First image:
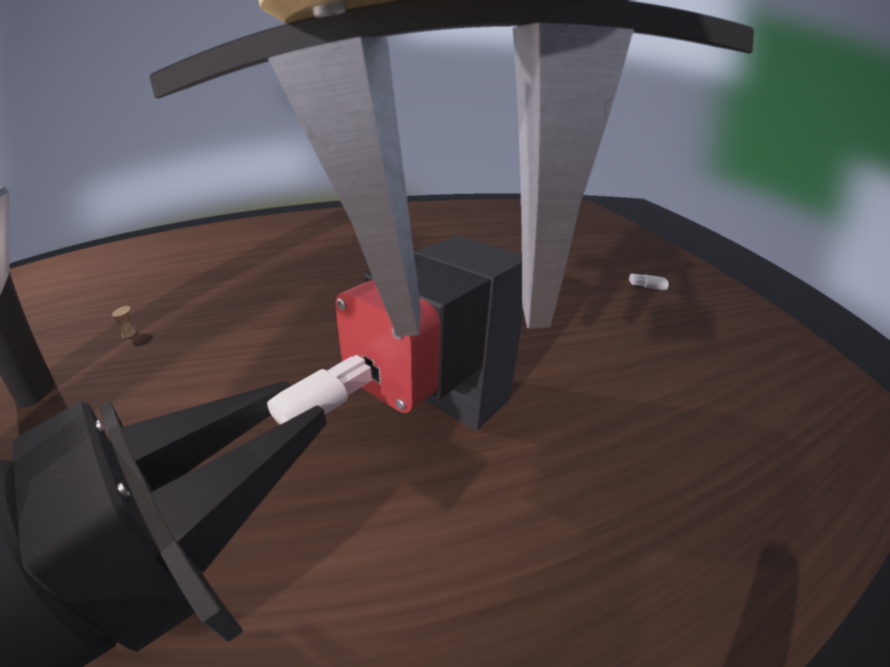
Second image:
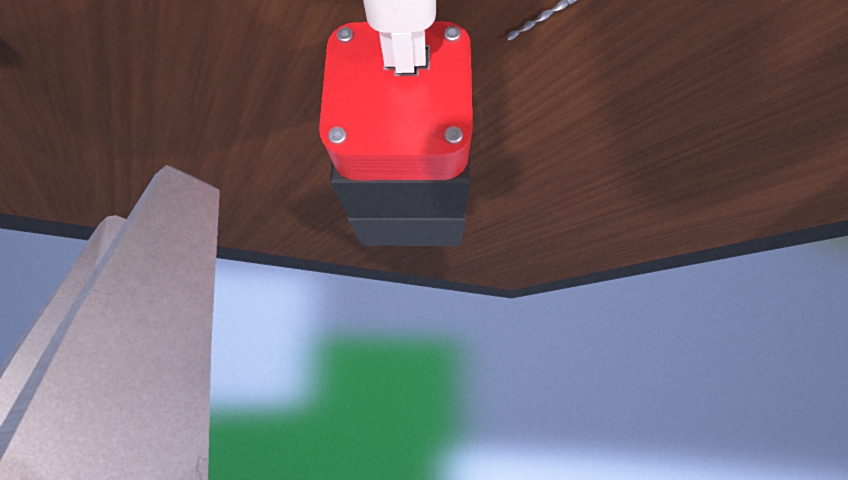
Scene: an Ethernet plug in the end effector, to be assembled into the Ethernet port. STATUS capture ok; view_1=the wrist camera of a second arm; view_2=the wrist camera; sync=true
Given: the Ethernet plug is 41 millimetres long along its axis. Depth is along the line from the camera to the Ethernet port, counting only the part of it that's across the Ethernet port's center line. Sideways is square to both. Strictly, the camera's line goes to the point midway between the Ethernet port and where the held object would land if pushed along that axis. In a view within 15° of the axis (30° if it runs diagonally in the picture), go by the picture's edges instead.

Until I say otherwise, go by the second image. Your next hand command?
Shift the Ethernet plug 3.2 mm further from the camera. Then slide it straight in.
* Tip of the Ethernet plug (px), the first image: (362, 368)
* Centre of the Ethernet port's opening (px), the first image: (369, 369)
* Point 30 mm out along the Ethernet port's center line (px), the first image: (313, 404)
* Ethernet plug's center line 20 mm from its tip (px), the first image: (324, 390)
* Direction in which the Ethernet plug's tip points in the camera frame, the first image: [0.63, -0.40, 0.67]
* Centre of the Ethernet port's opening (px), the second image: (406, 57)
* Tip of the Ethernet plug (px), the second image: (405, 57)
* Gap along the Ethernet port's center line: 3.9 mm
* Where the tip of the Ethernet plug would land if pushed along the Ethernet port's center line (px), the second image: (406, 66)
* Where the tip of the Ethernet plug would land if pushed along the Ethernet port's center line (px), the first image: (369, 363)
